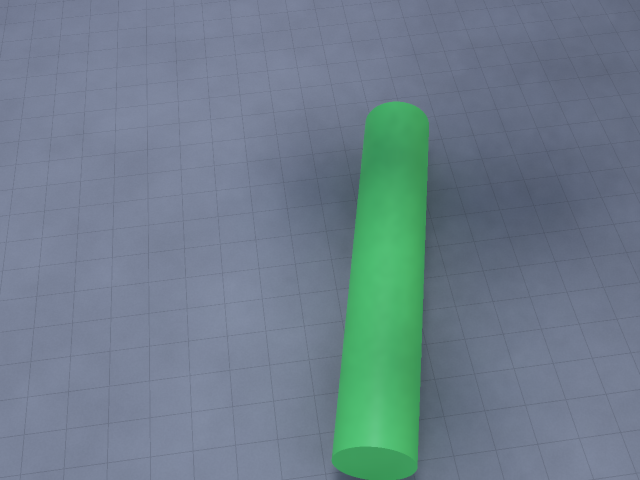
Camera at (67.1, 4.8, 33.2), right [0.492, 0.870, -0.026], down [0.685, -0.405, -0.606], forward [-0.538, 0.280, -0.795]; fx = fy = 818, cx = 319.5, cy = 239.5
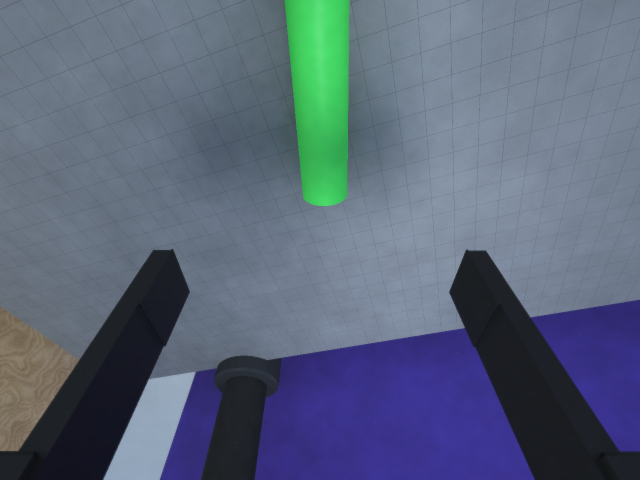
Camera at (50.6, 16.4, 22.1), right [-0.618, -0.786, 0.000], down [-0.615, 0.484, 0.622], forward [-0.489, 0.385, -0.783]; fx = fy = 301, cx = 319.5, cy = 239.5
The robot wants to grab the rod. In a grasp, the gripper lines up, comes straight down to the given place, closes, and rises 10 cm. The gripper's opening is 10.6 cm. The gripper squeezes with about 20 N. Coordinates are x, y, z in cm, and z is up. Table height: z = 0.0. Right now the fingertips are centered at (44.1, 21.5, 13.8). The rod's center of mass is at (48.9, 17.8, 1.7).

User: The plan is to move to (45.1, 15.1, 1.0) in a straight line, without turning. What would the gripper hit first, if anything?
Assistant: The rod
